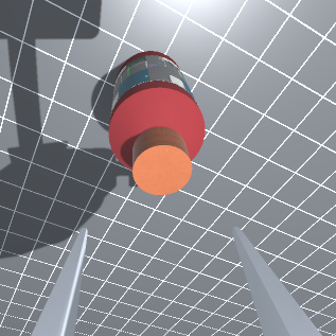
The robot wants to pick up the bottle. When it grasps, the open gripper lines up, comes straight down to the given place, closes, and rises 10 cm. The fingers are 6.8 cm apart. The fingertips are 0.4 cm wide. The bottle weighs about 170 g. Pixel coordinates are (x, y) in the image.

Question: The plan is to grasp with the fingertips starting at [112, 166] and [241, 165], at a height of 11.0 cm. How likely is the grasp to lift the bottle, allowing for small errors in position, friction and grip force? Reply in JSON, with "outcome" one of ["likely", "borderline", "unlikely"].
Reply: {"outcome": "borderline"}
